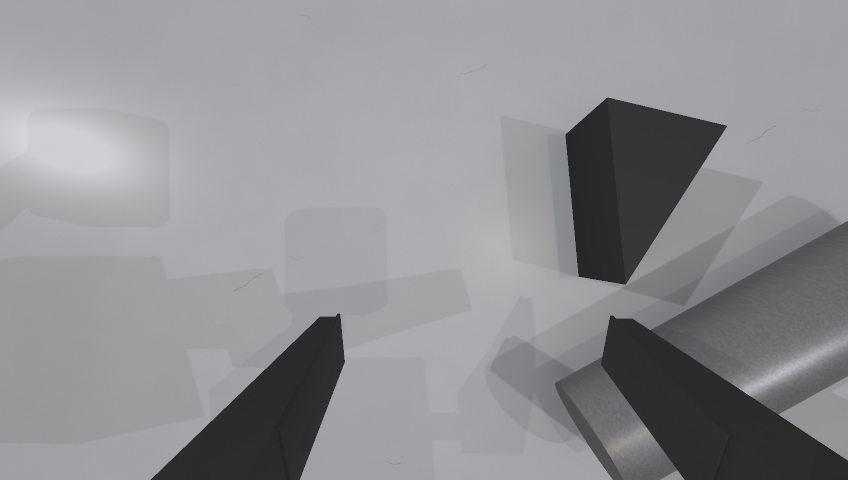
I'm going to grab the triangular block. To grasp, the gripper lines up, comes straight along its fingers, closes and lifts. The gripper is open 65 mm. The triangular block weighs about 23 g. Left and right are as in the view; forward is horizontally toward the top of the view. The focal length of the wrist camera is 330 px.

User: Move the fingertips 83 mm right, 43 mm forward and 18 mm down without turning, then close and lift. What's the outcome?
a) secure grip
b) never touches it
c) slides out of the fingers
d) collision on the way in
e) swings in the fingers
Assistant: d

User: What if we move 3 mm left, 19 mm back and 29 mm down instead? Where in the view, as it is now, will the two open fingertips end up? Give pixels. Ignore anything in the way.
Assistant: (357, 373) and (553, 375)

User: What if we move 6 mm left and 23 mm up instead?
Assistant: (278, 371) and (641, 375)

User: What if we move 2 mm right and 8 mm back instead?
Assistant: (352, 371) and (615, 374)
